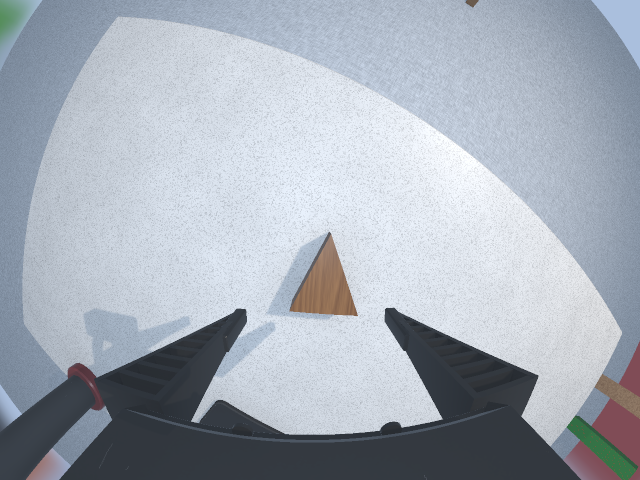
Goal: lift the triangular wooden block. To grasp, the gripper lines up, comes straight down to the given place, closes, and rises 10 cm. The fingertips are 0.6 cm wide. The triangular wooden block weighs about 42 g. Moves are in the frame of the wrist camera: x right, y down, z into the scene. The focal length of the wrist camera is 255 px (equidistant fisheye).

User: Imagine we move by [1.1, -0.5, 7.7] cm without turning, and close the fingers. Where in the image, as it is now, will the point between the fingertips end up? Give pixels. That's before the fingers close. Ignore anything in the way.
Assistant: [329, 285]

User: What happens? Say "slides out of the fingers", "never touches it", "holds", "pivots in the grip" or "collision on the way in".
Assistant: holds

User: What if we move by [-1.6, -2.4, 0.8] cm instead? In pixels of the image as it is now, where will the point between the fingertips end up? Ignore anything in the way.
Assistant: [289, 274]

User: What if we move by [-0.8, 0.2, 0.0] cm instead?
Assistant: [301, 319]

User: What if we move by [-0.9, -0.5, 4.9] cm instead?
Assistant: [305, 292]

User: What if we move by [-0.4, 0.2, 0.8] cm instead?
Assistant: [309, 315]

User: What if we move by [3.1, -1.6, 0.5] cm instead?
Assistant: [367, 288]

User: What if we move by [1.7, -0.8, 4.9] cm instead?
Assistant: [339, 288]

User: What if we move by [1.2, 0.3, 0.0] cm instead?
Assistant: [335, 322]

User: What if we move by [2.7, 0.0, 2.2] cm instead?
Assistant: [357, 306]
